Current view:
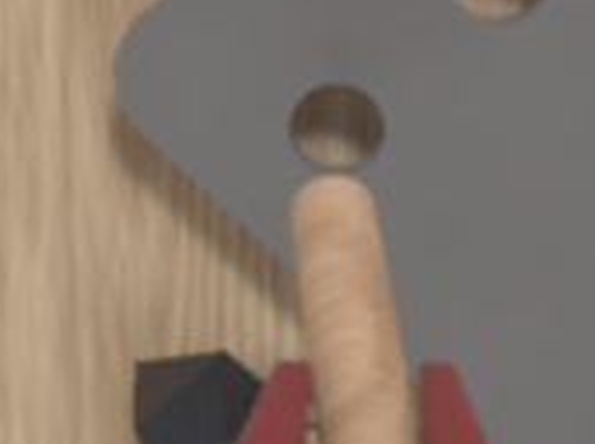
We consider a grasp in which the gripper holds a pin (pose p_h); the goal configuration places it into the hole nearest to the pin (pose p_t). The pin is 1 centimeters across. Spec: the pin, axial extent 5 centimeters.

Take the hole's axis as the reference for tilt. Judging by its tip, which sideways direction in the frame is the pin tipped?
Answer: Left
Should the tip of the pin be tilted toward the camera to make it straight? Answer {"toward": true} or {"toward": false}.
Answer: {"toward": false}
